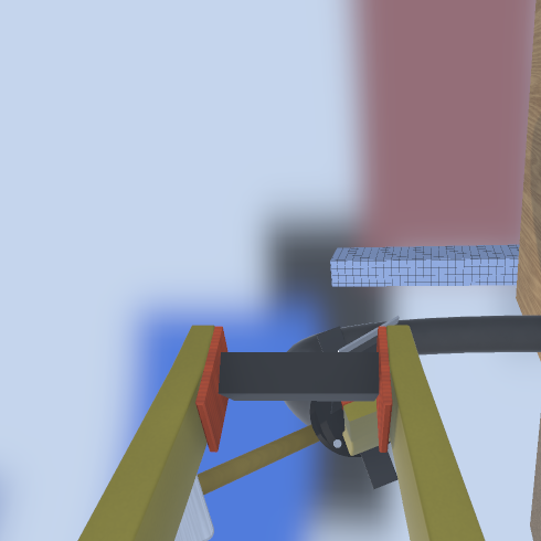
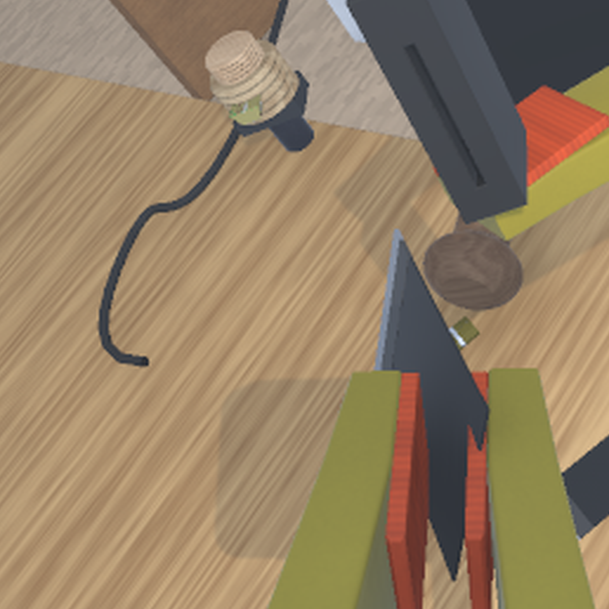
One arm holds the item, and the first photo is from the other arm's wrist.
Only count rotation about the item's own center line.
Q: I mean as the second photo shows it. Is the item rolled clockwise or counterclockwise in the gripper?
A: Clockwise
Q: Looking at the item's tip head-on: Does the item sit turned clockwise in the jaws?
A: No
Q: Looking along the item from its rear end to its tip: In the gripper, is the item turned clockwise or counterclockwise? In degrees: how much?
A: Clockwise, 12°
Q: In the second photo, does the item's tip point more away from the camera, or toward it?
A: Away
